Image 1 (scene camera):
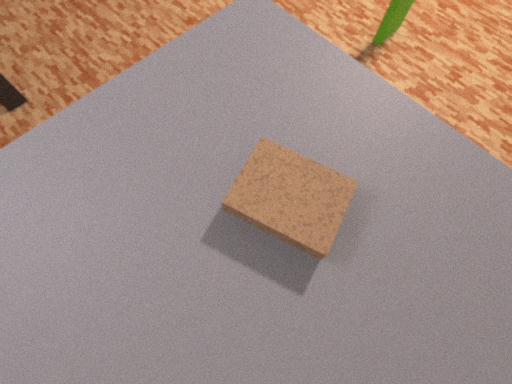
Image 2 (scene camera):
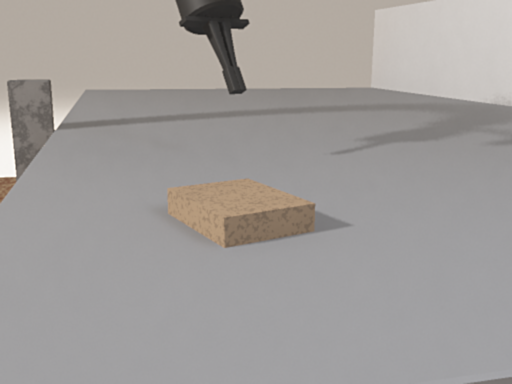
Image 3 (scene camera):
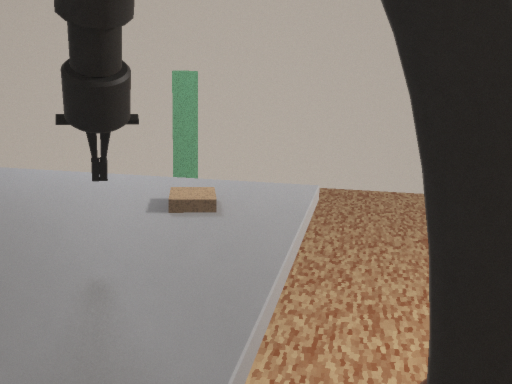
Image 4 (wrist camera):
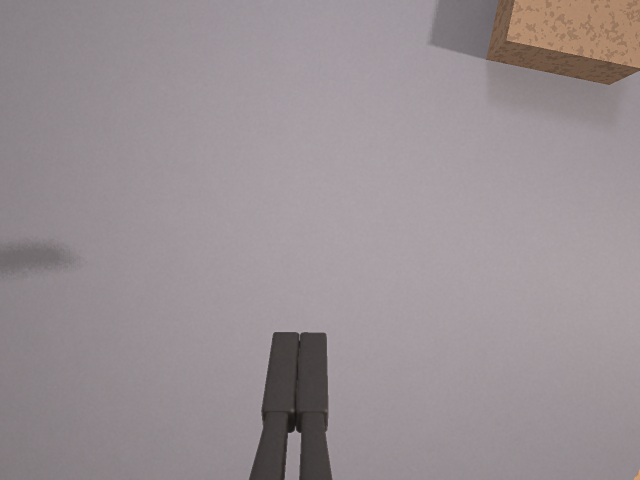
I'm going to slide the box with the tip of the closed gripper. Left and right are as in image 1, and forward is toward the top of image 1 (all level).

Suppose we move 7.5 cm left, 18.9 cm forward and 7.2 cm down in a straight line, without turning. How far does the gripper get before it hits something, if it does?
About 20.5 cm
